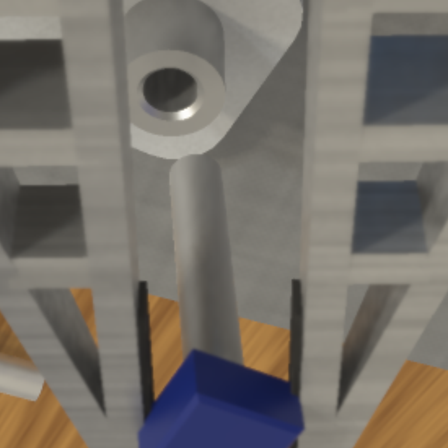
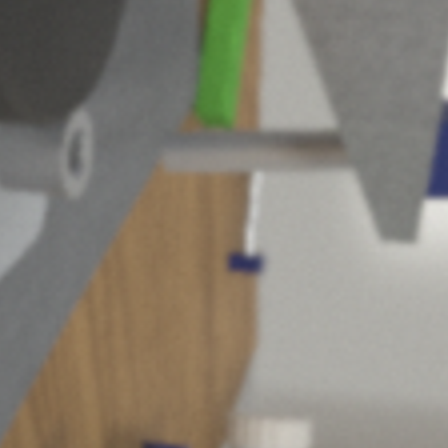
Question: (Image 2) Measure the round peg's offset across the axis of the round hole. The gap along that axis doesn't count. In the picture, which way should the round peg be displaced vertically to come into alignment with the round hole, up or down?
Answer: Down

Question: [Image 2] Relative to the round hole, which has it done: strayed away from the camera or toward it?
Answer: away

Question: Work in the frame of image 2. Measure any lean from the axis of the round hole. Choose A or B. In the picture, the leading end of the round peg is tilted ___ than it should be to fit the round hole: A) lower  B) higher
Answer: A

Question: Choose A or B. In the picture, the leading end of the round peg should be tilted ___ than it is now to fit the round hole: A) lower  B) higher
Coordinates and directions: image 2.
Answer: B
